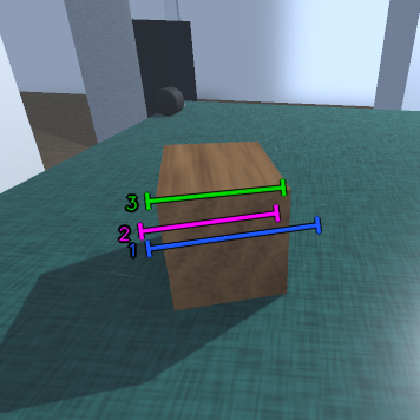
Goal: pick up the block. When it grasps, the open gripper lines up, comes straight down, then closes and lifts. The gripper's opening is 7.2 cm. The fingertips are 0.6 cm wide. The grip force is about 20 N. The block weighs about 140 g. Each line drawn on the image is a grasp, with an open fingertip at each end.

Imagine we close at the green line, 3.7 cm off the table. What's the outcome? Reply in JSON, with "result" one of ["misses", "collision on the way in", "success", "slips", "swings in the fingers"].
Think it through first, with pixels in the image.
Open fingertips: (147, 201) and (283, 187)
Way in: clear.
The fingers overlap it by 1.9 cm from their tips.
Width at the pads: 5.3 cm
Once gripped, the pads press on it head-on.
Weight: about 140 g
Center of mass: (221, 214), 0.7 cm horizontally from the middle of where it's gripped
The pads can hold that.
Answer: {"result": "success"}
